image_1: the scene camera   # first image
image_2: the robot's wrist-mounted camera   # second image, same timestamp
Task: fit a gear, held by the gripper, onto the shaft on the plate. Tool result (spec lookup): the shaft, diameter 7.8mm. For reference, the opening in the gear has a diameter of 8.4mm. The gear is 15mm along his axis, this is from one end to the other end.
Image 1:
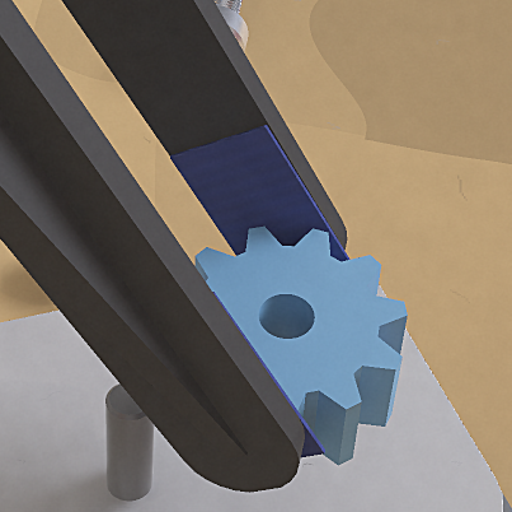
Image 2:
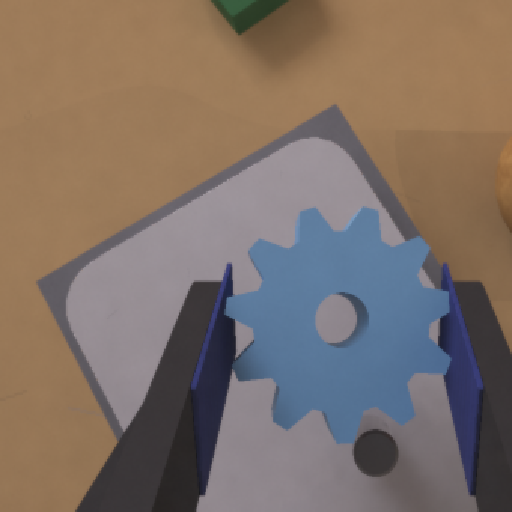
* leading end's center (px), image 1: (282, 374)
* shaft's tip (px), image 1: (130, 398)
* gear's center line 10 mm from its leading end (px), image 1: (285, 335)
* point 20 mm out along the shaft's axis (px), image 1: (130, 311)
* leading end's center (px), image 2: (333, 318)
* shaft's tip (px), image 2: (375, 453)
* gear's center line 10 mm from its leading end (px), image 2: (339, 319)
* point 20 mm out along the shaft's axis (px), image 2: (383, 477)
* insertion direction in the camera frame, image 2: [0.00, 0.23, 0.97]
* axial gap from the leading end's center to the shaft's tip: 0.004 m
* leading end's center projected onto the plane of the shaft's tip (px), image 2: (333, 318)
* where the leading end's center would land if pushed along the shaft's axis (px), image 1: (279, 392)
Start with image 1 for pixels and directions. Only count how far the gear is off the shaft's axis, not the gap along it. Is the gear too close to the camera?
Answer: No.
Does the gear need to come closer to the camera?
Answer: Yes.
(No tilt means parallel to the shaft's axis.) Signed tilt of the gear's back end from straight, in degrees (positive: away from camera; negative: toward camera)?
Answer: -5.5°
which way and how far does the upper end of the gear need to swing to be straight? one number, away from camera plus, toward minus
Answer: +5.5°
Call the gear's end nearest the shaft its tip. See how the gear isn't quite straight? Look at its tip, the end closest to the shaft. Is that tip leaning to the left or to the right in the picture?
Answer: Right
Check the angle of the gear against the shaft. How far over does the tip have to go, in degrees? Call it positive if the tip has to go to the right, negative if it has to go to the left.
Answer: -2.3°
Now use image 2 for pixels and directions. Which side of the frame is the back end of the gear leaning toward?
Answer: Right
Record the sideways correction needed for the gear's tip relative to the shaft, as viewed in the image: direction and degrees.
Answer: Right, 5.8°
